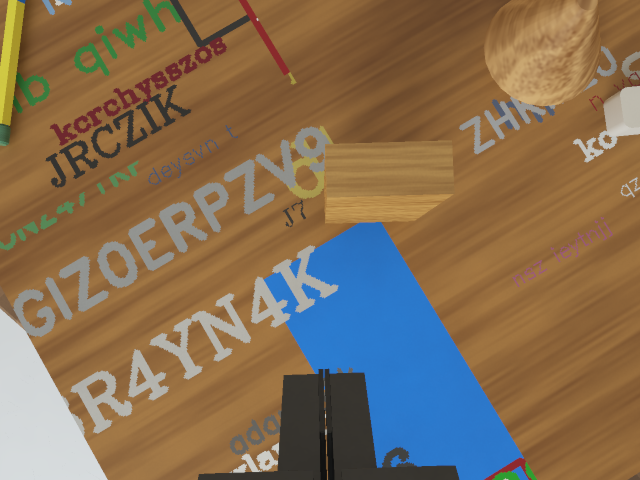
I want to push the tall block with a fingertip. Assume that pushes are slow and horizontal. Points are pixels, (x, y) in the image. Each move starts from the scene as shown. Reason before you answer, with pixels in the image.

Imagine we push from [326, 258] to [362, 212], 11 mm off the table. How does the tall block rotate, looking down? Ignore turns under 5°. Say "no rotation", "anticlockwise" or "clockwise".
Center of mass: [377, 189]
The line of the push goes through the center of mass.
The fingertip meets that side 40° from head-on, so it slides along it, and the force ends up left of the center of mass.
That turns it clockwise.
Answer: clockwise

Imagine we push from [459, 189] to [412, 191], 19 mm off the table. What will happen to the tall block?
Center of mass: [377, 189]
Looking along the push, its line passes 3 mm right of the center of mass.
That leaves almost no lever to turn it.
Answer: It slides along with almost no turn.
